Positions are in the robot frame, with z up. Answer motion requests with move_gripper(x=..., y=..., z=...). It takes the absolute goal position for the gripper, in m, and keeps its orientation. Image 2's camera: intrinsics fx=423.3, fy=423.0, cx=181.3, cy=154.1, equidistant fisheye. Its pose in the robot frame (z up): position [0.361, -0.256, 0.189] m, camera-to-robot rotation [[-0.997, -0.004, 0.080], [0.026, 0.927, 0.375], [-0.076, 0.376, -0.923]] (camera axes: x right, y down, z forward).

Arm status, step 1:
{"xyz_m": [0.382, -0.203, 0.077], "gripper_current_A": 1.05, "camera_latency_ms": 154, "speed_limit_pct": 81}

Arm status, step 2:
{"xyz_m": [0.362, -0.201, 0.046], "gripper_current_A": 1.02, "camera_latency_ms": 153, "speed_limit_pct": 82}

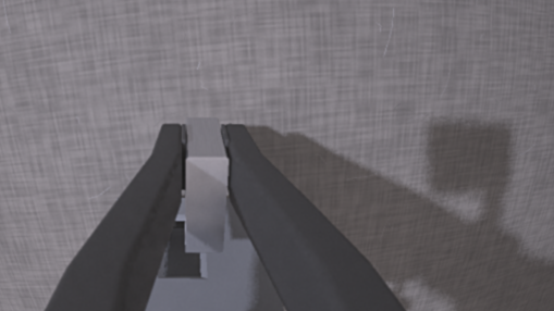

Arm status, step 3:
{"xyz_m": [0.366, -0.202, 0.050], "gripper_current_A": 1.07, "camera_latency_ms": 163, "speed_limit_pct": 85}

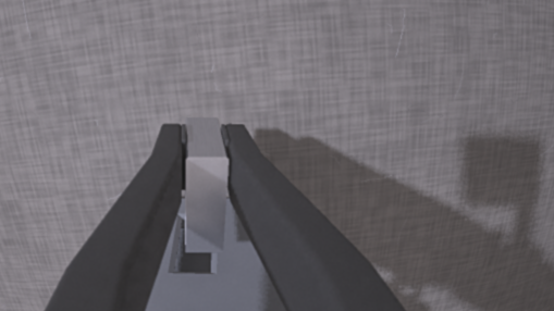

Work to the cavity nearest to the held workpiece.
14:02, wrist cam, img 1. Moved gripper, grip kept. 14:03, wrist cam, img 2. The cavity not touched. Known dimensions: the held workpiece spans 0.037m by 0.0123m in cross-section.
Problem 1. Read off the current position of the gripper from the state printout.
[0.366, -0.202, 0.050]

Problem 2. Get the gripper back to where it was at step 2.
move_gripper(x=0.362, y=-0.201, z=0.046)

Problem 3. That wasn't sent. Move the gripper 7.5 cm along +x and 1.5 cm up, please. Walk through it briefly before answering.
Now at [0.366, -0.202, 0.050]
Move by [0.075, 0.000, 0.015]
x: 0.366 + 0.075 = 0.441
y: -0.202 + 0.000 = -0.202
z: 0.050 + 0.015 = 0.065
Answer: move_gripper(x=0.441, y=-0.202, z=0.065)
